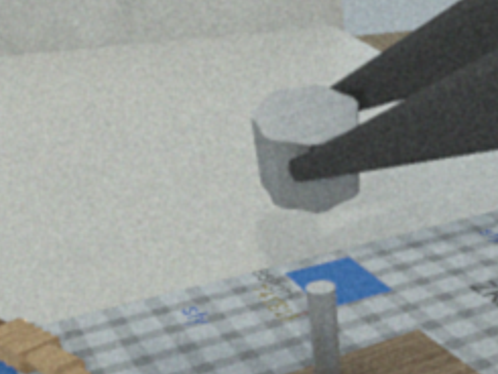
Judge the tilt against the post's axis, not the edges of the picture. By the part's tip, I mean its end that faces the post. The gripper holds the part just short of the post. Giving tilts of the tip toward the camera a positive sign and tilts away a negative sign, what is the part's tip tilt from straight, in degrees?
-17°

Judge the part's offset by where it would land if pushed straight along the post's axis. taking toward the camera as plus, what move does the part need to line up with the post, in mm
+4 mm

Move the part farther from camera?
No

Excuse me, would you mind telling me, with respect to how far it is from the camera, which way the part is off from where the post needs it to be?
Too far from the camera
